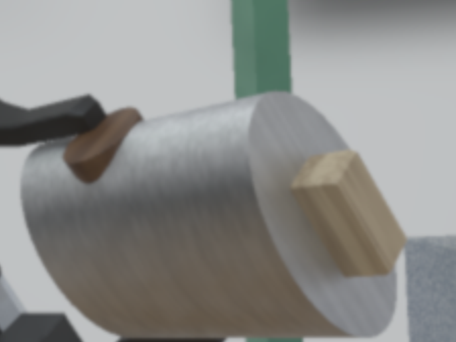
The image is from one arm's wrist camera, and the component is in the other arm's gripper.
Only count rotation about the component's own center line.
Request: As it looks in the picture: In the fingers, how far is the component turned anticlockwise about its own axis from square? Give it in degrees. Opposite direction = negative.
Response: 4
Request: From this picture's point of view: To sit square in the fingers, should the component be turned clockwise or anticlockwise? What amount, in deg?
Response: 4° clockwise
